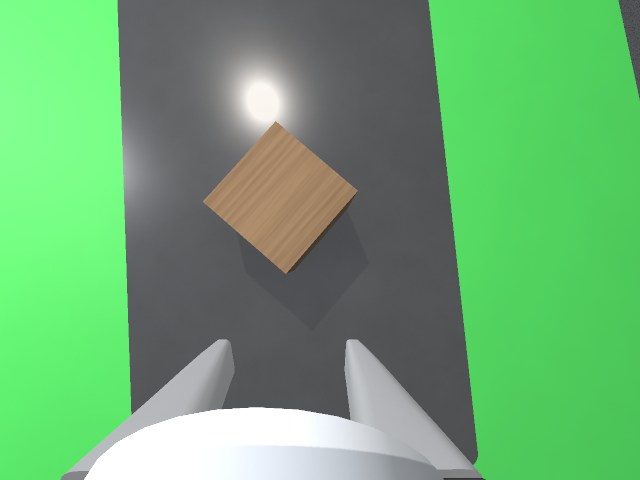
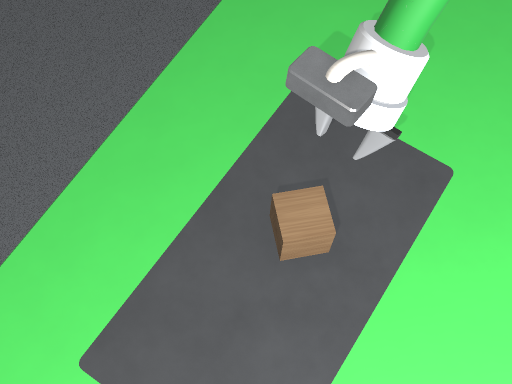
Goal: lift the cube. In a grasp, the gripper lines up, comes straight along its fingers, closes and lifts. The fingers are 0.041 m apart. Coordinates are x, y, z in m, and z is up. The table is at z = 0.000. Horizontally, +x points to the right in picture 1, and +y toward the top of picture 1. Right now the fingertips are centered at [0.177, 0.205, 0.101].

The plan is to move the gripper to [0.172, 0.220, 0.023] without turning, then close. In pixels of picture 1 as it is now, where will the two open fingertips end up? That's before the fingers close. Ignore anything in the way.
[259, 292] and [325, 292]

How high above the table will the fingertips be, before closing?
0.023 m

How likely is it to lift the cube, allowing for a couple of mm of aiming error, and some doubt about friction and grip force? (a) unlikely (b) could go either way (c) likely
a

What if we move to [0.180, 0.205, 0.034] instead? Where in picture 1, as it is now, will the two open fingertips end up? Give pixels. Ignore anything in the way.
[270, 319] and [340, 319]

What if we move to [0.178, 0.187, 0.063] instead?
[257, 368] and [341, 368]
